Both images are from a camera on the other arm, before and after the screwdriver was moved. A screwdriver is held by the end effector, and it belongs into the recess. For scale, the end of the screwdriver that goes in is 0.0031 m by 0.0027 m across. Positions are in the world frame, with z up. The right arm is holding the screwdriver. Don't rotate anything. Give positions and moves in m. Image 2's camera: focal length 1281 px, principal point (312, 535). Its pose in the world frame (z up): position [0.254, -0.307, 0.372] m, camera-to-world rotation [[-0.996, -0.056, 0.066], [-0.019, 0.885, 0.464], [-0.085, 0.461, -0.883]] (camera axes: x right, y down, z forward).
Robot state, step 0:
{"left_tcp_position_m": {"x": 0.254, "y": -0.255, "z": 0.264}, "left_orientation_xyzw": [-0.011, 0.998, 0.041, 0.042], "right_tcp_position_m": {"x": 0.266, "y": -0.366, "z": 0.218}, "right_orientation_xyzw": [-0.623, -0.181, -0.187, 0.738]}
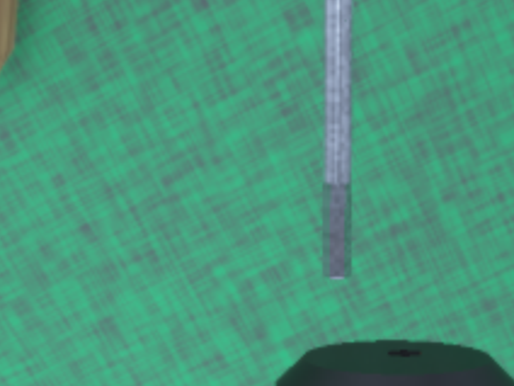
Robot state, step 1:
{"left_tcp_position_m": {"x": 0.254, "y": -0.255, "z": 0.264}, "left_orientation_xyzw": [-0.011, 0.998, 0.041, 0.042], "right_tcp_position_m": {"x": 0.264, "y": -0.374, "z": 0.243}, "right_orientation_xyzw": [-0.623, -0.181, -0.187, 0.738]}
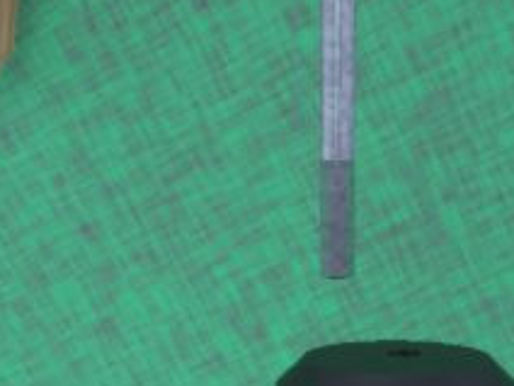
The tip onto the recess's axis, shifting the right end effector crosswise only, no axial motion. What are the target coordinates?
{"x": 0.258, "y": -0.374, "z": 0.245}
